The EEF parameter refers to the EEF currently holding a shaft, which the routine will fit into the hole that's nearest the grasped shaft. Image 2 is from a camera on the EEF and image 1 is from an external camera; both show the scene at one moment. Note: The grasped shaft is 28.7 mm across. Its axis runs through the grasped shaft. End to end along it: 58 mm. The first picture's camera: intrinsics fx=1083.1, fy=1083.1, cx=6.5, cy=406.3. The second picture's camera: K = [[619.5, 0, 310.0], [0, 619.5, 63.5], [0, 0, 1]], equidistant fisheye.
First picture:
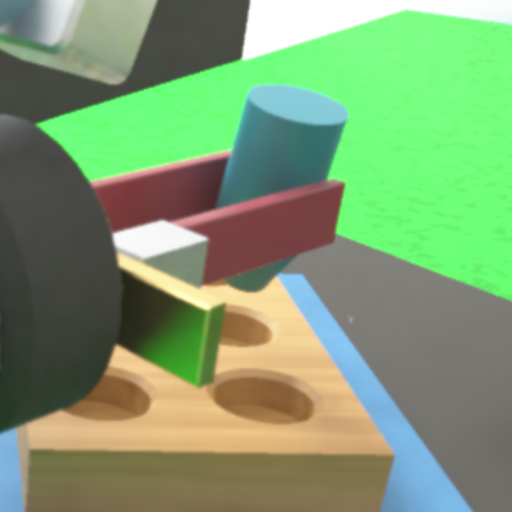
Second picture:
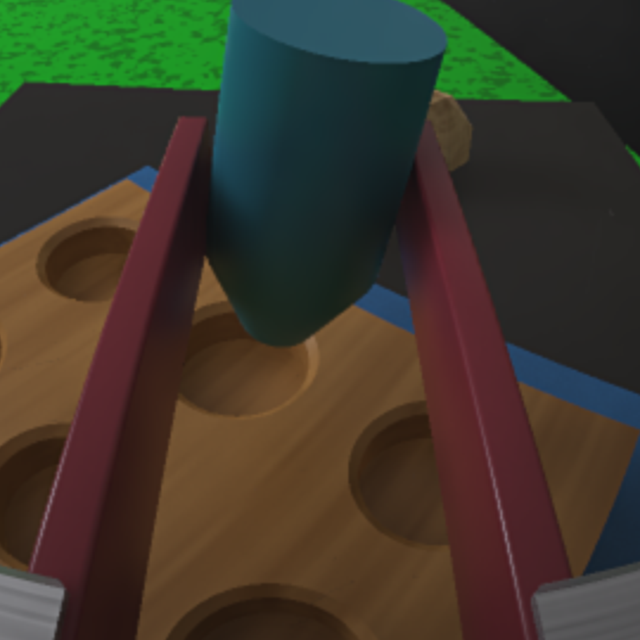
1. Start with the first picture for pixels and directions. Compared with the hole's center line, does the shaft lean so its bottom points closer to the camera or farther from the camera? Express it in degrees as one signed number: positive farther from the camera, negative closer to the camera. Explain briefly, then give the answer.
If it were straight, the shaft would be seen about 68° from end-on
It's seen about 63° from end-on
Its top leans 68 - 63 = 5° closer to the camera, so its bottom points farther from the camera
Final answer: +5
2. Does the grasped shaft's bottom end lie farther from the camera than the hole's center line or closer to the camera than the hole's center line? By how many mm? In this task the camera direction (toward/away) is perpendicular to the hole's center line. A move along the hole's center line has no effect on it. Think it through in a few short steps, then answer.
The first picture: bottom at (243, 281), hole at (228, 324)
The second picture: bottom at (278, 318), hole at (238, 354)
Let g be the gap along the axis, d the offset away from the first picture's camera, and s the offset to the right in the first picture
s ≈ 2.6 mm
In the first picture it looks 13.8 mm out along the axis: 0.91 g + 0.41 d = 13.8
In the second picture it looks 7.7 mm across the axis (right is positive): -0.46 d + 0.89 s = 7.7
Solving: g = 20.4 mm, d = -11.7 mm
Final answer: 11.7 mm closer
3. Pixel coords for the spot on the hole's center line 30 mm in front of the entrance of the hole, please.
(242, 238)
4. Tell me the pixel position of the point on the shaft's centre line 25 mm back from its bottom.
(265, 209)
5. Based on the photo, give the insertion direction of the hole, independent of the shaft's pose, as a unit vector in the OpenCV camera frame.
[-0.05, 0.87, 0.49]
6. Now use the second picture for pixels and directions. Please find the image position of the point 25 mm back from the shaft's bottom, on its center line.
(300, 212)
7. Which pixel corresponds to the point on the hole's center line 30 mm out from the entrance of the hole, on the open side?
(229, 249)
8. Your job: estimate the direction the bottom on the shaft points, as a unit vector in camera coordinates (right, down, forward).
[-0.17, 0.90, 0.41]
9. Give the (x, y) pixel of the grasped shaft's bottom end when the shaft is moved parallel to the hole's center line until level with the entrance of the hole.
(280, 384)
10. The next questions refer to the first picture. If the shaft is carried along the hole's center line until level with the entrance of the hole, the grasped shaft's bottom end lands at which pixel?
(234, 339)
